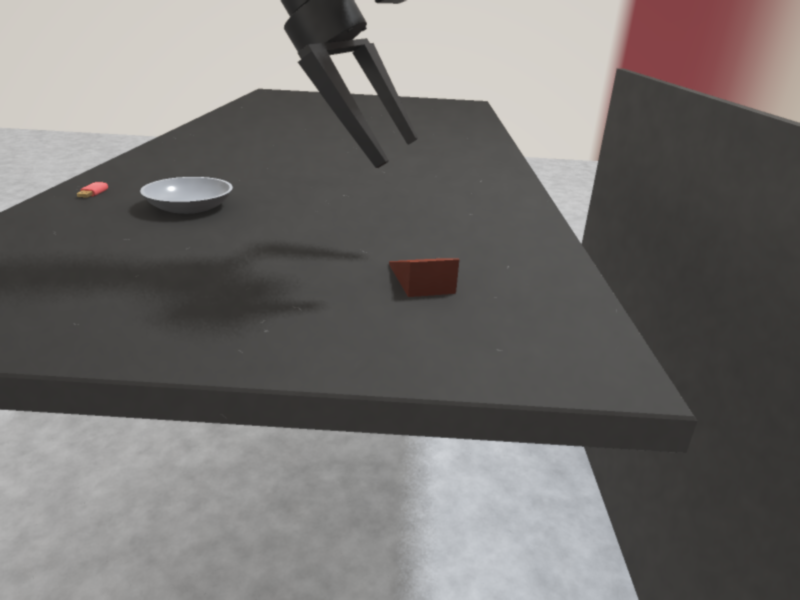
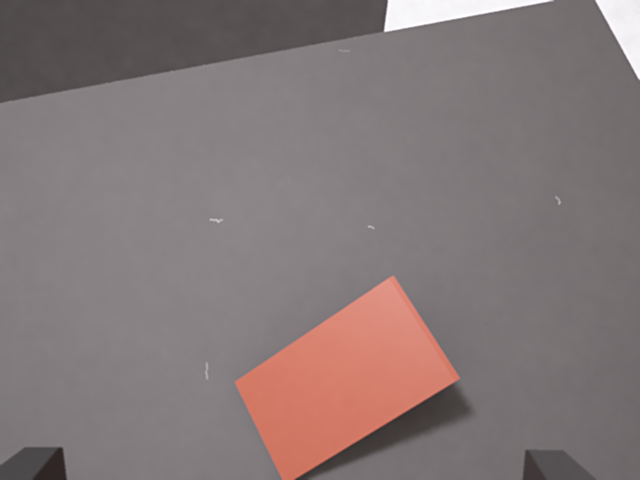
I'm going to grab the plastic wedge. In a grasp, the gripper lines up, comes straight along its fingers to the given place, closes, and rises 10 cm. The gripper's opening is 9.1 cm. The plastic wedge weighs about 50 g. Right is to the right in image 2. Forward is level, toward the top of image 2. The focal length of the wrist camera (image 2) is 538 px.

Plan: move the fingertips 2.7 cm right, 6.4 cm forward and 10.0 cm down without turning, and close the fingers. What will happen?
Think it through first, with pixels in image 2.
Open fingertips: [264, 296] and [484, 296]
Their height above the table: 0.9 cm
Way in: clear.
The fingers overlap it by 3.2 cm from their tips.
They meet a corner or a slope.
That's too steep for friction to hold.
Answer: It slips out of the fingers as they lift.

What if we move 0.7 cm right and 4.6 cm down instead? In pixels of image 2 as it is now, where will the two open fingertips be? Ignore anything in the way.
[163, 463] and [492, 465]

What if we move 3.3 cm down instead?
[123, 463] and [479, 465]

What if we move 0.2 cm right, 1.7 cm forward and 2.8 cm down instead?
[132, 393] and [484, 394]
